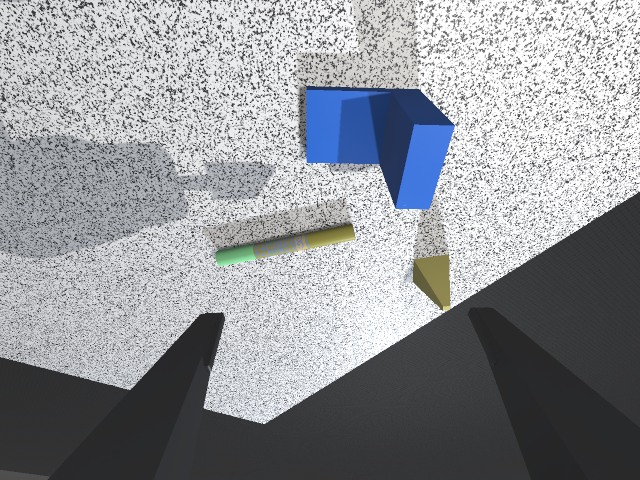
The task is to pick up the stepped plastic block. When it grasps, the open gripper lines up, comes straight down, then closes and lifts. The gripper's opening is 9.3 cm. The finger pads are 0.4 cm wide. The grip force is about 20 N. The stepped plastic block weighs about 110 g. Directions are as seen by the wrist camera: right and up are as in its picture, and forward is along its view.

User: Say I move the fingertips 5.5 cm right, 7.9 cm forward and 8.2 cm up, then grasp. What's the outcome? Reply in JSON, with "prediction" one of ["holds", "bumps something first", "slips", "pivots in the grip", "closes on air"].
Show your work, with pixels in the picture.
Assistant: Open fingertips: [348, 156] and [495, 153]
Their height above the table: 5.7 cm
Way in: clear.
The fingers overlap it by 1.8 cm from their tips.
Width at the pads: 2.2 cm
Once gripped, the pads press on it head-on.
Weight: about 110 g
Center of mass: [390, 140], 1.1 cm horizontally from the middle of where it's gripped
The pads can hold that.
Answer: {"prediction": "holds"}
